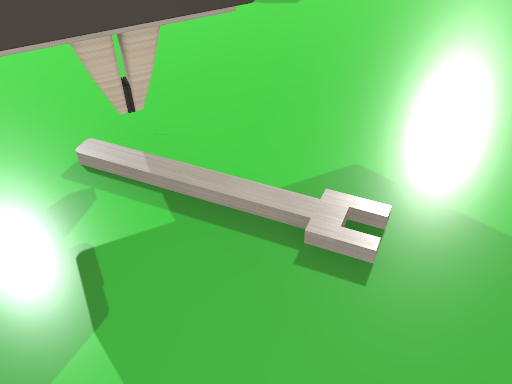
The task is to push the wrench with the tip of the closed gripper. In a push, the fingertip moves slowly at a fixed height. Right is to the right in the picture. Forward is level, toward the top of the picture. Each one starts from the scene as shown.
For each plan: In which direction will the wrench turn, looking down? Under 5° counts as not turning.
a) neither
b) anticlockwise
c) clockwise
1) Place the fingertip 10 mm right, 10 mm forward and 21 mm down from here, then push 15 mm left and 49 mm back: b
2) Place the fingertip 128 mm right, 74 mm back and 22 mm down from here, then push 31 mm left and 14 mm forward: a
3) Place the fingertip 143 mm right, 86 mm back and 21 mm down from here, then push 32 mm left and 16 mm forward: a
